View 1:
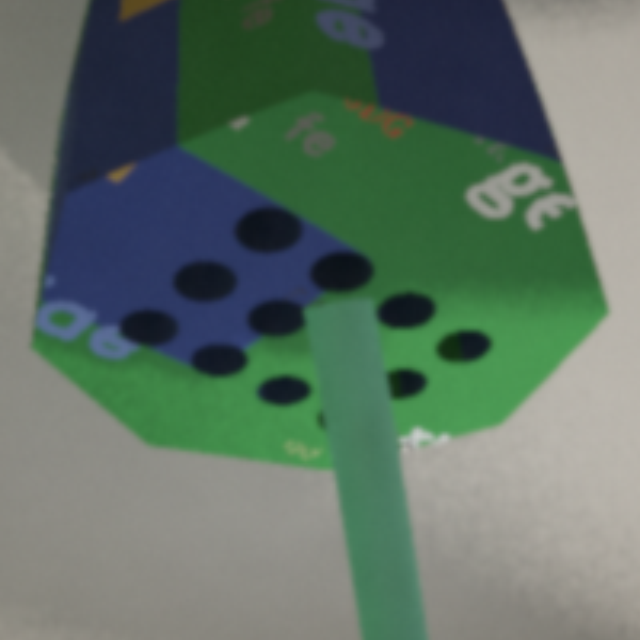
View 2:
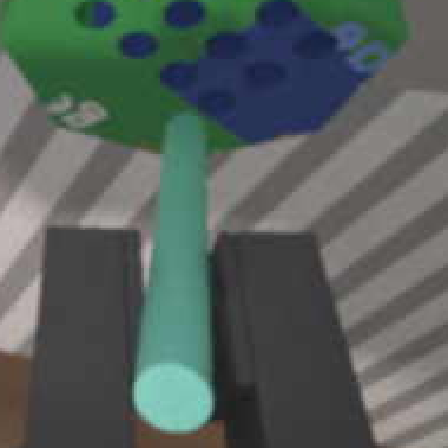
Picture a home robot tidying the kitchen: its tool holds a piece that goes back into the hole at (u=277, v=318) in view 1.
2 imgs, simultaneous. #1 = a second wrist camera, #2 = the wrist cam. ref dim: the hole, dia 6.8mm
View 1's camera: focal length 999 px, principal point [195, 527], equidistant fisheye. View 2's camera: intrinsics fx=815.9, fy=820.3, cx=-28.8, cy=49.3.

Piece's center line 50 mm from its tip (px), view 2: [178, 270]
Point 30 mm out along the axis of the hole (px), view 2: [248, 196]
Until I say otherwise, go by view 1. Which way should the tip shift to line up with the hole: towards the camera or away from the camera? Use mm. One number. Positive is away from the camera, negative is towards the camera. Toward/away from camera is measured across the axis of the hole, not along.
12.1
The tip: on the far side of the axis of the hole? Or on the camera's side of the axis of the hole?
Camera's side
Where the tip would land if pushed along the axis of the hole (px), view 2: [182, 94]
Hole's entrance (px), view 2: [225, 45]
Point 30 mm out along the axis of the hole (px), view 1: [289, 570]
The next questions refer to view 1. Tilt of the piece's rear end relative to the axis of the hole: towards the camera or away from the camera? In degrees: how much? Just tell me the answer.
Away, 32°
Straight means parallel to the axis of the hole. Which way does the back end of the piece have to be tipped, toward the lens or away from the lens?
Toward the lens
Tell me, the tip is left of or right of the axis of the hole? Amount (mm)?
Right, 6.3 mm
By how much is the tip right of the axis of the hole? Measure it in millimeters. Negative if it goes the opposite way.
6.3
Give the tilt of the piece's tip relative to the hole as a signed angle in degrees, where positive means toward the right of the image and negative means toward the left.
-6°
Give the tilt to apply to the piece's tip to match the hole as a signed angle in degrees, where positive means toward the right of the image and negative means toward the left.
+6°
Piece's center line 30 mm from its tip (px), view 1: [391, 614]
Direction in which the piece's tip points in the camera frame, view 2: [0.26, -0.22, 0.94]
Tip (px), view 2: [185, 131]
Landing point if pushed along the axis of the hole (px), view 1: [331, 240]
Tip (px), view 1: [338, 305]
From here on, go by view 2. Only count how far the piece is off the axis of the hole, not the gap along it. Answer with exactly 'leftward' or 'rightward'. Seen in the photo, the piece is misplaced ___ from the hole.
leftward
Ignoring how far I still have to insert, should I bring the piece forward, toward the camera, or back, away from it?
I should bring it forward.
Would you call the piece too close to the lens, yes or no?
No
